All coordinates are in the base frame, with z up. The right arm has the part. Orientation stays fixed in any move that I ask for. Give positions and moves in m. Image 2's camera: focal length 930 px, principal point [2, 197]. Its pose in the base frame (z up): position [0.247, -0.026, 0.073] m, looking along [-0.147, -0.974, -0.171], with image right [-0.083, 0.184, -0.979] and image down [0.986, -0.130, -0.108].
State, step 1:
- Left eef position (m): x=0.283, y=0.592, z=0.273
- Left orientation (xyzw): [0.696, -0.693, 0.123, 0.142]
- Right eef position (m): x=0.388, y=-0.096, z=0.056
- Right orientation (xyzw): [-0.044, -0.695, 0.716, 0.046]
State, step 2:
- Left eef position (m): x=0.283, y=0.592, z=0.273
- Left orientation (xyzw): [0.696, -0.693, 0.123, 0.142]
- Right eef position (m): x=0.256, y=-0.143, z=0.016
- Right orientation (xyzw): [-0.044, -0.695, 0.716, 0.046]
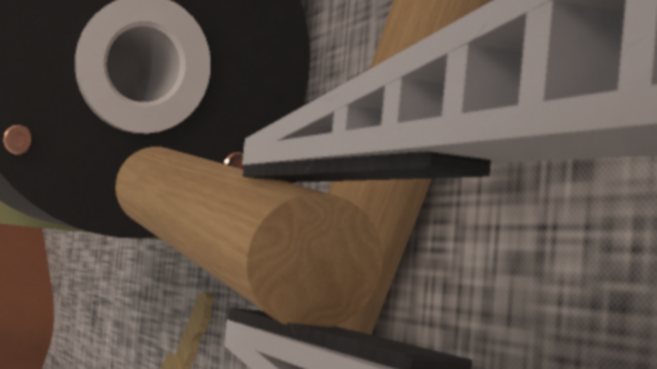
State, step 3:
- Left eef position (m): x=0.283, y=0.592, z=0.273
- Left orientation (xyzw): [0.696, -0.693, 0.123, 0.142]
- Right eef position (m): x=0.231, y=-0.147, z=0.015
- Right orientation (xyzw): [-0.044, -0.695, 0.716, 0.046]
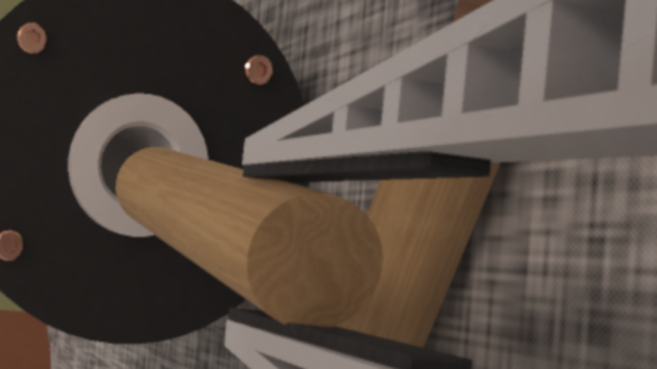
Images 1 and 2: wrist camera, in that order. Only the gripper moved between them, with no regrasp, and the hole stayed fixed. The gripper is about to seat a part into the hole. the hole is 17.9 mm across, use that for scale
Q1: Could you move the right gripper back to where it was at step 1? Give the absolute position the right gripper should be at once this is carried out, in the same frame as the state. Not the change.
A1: x=0.388, y=-0.096, z=0.056
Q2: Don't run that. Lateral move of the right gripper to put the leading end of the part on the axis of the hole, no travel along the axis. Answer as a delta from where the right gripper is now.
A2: x=-0.005, y=0.001, z=0.000
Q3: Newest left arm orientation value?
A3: [0.696, -0.693, 0.123, 0.142]
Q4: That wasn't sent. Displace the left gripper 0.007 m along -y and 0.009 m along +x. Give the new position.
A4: x=0.292, y=0.585, z=0.273
